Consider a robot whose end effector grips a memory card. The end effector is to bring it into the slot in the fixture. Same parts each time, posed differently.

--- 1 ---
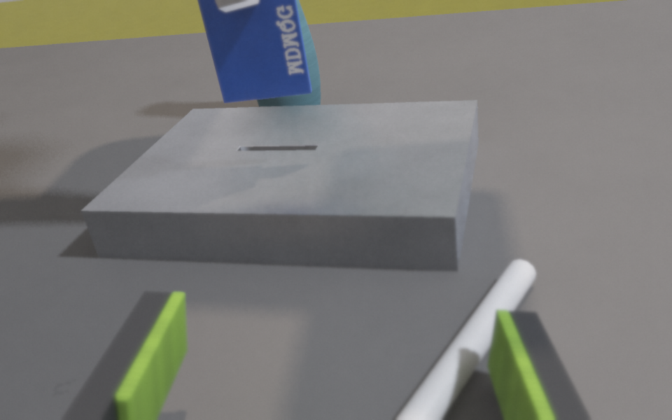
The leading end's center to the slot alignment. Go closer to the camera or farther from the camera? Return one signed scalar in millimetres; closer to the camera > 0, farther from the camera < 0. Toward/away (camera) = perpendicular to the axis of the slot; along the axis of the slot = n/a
-12.6
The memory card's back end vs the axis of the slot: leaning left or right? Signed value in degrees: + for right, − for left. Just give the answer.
-1
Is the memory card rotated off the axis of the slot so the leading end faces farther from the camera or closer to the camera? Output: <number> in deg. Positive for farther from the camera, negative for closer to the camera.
3
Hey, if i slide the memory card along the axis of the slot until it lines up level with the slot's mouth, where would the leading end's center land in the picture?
(281, 164)
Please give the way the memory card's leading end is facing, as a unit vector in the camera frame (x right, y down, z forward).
[0.14, 0.82, 0.55]

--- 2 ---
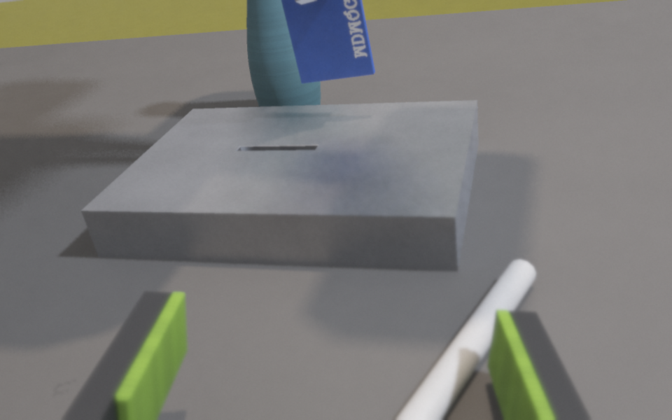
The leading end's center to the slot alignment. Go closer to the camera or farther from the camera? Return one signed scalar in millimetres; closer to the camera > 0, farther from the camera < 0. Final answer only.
17.0
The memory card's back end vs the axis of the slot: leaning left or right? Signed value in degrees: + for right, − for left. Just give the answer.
-4
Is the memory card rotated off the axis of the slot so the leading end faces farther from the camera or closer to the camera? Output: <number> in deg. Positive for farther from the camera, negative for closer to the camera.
-2
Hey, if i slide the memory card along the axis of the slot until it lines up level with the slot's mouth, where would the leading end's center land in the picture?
(343, 115)
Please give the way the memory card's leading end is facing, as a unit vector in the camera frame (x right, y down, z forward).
[0.21, 0.86, 0.47]

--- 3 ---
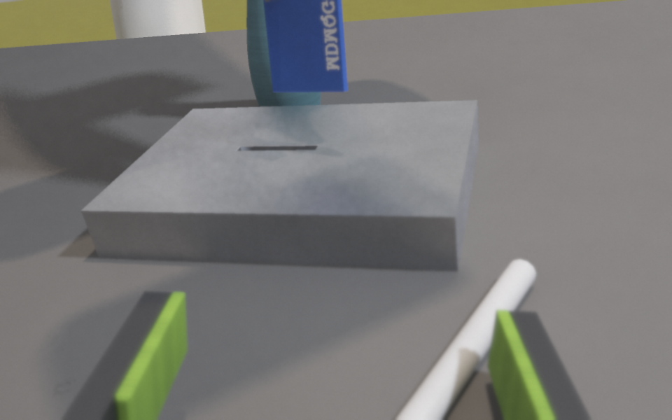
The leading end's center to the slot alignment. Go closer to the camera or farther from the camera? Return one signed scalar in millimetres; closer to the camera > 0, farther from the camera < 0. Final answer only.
-5.4
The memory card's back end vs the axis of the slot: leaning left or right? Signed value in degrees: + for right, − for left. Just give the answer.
4
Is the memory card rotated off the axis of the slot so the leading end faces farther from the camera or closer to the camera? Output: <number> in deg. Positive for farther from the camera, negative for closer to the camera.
-13
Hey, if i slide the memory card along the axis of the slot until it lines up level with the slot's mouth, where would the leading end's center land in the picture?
(318, 148)
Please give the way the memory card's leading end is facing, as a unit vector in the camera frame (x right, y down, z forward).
[0.08, 0.95, 0.30]
